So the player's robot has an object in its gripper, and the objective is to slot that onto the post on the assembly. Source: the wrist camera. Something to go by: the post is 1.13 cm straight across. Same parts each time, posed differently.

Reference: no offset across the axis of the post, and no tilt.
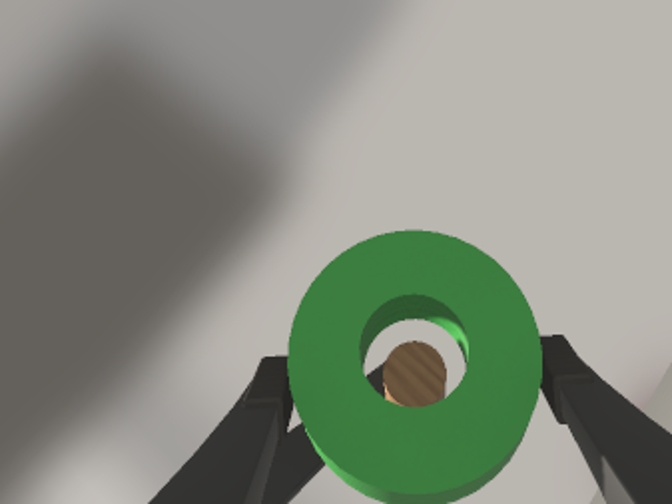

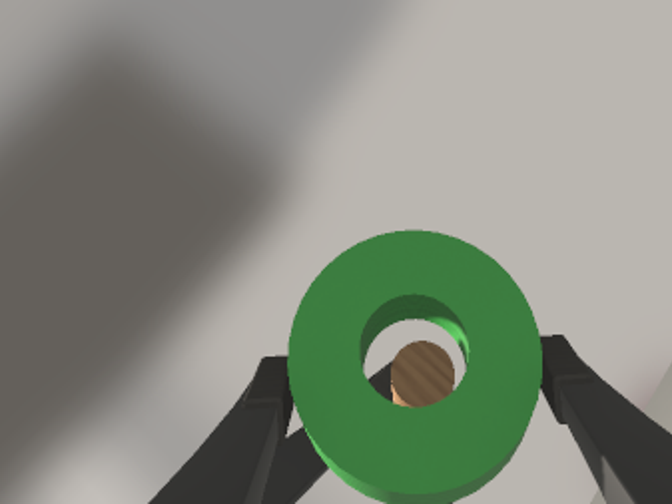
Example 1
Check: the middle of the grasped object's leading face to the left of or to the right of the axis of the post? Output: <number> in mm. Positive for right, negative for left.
-1.4

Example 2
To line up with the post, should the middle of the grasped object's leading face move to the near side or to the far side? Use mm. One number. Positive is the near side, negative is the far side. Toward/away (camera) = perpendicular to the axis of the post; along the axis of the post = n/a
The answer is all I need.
0.5

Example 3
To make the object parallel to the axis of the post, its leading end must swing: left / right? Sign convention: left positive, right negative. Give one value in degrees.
0

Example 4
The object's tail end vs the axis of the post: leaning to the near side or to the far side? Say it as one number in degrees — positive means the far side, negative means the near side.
0

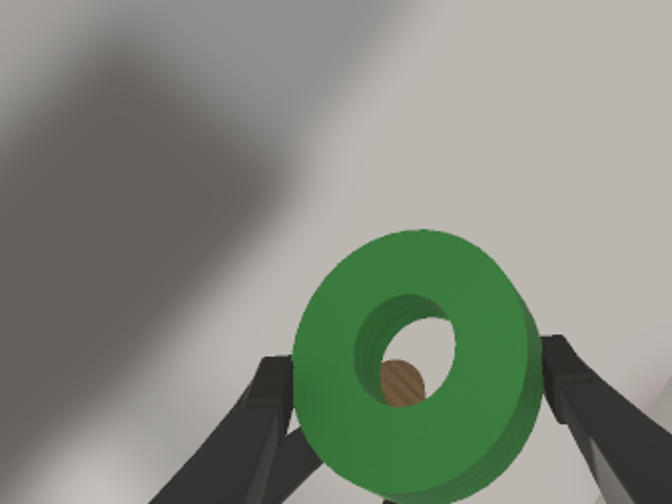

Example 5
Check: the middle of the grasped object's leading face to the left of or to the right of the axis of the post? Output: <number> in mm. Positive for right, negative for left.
6.1

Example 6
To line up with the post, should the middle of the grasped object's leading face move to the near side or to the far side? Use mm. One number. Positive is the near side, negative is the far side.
-0.2

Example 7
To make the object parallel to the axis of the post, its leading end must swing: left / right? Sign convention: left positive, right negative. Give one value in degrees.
20

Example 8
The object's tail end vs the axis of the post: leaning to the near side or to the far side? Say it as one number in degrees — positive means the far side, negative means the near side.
1

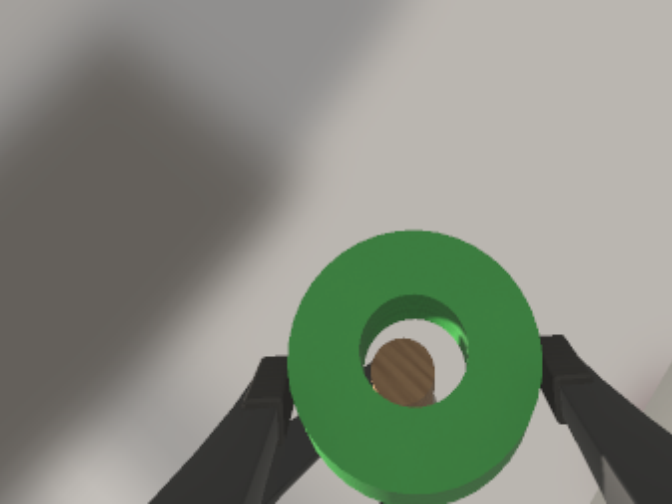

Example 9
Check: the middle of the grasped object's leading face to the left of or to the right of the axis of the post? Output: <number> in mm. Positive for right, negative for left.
2.1

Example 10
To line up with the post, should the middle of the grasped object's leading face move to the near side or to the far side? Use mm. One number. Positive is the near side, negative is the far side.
-0.2

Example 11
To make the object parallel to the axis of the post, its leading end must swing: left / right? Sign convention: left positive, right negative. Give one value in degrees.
0

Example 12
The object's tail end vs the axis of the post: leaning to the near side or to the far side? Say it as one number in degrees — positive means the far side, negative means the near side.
0

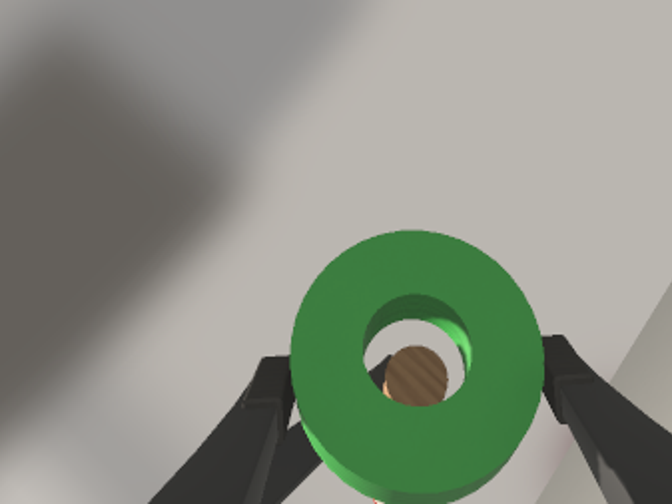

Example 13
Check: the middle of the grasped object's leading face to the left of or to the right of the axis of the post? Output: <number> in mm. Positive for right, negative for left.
-0.8

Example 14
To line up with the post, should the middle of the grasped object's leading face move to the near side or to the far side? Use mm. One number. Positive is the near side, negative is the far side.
0.2

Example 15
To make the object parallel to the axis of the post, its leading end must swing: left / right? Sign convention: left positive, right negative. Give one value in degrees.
0

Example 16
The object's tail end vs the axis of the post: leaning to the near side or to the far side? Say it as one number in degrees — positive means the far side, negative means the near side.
0
